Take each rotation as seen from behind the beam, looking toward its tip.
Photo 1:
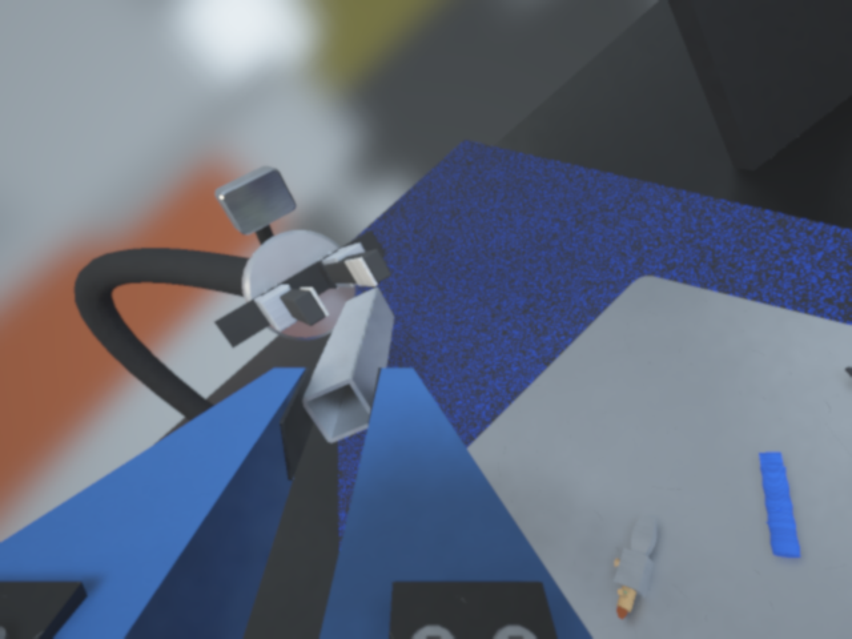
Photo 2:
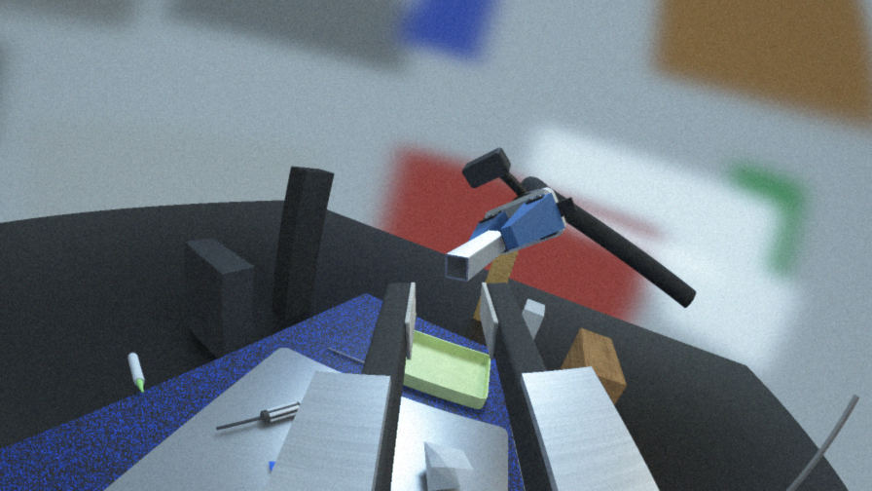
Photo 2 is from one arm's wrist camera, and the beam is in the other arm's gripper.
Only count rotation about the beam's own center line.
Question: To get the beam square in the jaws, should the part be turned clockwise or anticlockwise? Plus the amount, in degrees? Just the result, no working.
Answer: 26° clockwise
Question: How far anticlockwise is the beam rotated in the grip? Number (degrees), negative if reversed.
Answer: 26
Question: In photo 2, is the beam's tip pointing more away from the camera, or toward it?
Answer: Toward
